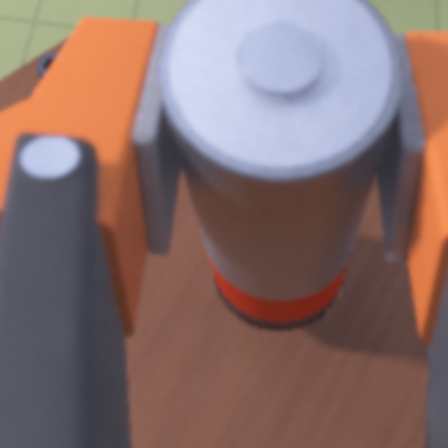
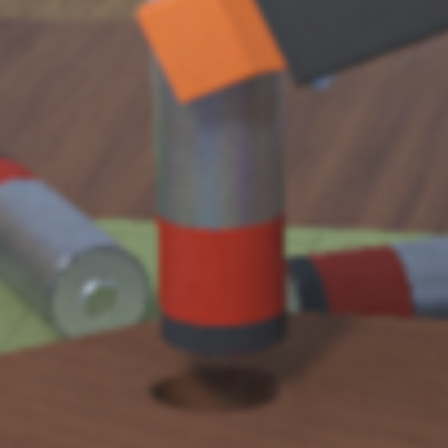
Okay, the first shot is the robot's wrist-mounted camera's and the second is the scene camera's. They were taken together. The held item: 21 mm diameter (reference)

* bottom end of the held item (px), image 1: (279, 265)
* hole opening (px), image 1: (279, 270)
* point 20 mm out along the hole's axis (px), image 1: (280, 240)
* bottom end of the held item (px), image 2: (223, 335)
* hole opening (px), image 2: (216, 388)
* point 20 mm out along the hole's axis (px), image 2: (214, 275)
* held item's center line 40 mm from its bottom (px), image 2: (218, 104)
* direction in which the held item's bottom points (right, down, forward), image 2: [0.07, 0.96, 0.28]
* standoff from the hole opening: 9.4 mm
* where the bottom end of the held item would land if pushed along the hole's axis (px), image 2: (224, 389)
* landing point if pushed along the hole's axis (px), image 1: (279, 278)
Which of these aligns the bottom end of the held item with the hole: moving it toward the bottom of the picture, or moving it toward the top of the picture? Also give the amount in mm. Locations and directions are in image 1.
up, 1.4 mm
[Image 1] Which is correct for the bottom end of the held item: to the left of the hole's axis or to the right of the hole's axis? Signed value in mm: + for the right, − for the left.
0.0
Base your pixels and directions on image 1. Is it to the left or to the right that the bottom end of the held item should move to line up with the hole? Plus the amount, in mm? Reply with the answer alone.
0.0 mm
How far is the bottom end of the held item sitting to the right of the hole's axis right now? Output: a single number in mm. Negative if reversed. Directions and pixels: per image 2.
+1.4
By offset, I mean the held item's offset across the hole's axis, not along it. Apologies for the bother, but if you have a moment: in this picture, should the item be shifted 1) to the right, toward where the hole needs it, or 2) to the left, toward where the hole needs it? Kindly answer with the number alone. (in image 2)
2
